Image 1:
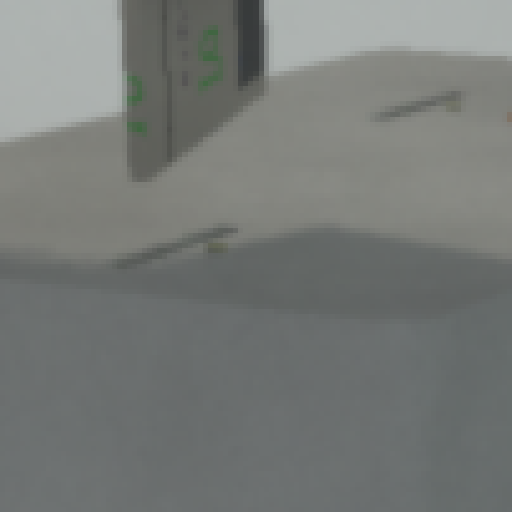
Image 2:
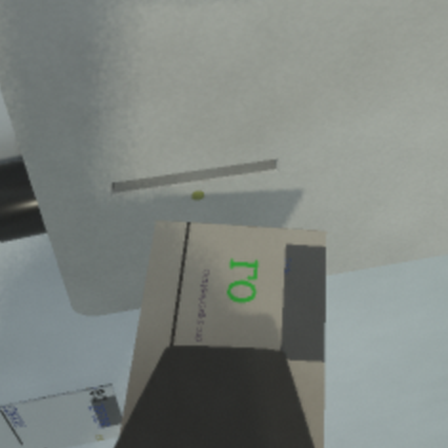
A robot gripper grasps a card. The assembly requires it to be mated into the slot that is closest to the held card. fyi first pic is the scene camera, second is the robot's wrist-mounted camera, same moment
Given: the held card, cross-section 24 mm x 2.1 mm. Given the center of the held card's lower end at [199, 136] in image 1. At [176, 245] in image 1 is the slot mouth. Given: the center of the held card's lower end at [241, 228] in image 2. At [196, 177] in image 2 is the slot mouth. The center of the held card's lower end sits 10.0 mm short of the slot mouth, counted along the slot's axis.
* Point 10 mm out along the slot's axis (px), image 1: [175, 143]
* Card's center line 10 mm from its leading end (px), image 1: [195, 41]
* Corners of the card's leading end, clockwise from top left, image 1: [128, 181], [248, 90], [267, 93], [147, 185]
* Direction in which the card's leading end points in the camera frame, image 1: [0.01, 0.86, 0.52]
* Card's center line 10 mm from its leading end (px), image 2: [235, 297]
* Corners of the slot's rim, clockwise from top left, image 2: [111, 184], [277, 160], [276, 170], [113, 195]
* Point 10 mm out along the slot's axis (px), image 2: [205, 235]
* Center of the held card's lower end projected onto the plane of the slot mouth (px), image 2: [230, 171]
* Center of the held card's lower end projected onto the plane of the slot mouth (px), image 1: [199, 236]
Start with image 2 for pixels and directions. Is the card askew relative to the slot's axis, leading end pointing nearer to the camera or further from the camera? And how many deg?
5 deg nearer
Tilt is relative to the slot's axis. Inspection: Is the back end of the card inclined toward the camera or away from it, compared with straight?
The back end is inclined 5° away from the camera.
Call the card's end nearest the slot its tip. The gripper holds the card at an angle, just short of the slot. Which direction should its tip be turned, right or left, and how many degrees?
Left, 15 degrees
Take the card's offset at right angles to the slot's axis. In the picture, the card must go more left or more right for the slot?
More left
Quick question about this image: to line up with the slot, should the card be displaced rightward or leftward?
It should be displaced leftward.
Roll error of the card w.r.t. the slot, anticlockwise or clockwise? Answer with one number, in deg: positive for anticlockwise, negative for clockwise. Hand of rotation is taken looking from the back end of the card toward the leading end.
0
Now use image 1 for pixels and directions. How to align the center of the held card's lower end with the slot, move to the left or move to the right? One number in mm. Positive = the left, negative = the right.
+2.3
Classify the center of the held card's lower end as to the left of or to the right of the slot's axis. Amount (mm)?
2.3 mm right
